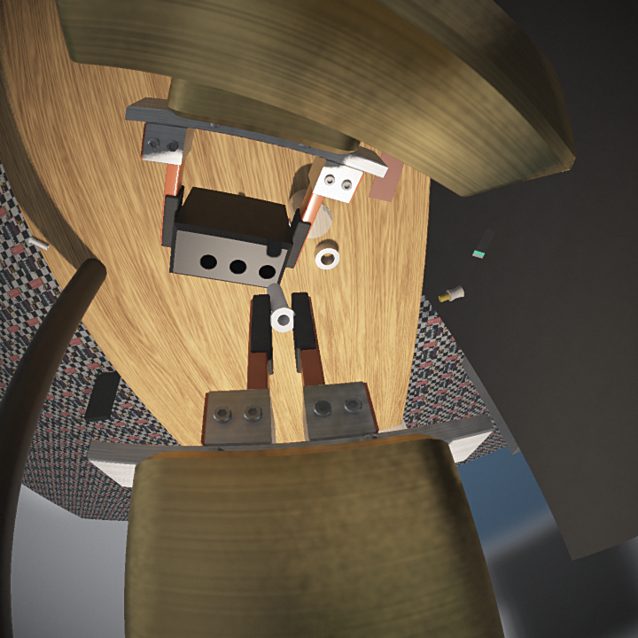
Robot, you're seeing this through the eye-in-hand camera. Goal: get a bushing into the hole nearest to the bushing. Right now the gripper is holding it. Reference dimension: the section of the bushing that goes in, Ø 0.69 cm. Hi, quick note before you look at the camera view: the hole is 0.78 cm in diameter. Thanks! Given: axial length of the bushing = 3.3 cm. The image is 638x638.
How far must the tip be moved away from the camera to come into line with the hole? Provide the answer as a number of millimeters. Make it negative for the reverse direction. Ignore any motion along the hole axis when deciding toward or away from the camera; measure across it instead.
0
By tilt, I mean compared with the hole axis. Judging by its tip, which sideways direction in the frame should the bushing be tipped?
Right
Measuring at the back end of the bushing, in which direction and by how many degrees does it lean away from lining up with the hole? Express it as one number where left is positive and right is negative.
-4°
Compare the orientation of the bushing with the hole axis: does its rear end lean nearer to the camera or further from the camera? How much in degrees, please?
nearer, 18 deg
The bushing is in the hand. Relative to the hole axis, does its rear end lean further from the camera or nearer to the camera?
nearer
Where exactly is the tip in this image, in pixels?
(274, 290)
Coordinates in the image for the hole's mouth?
(267, 272)
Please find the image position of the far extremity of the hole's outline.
(267, 278)
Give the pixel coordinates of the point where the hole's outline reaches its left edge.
(259, 272)
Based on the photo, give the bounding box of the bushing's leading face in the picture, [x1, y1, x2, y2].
[266, 283, 281, 297]
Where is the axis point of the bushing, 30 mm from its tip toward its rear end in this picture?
(282, 317)
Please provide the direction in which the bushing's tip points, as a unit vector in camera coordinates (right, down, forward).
[-0.23, -0.40, 0.89]
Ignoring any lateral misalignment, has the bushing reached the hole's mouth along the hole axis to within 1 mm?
no
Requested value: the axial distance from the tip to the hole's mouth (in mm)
16 mm
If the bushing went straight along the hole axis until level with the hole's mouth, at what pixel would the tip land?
(272, 271)
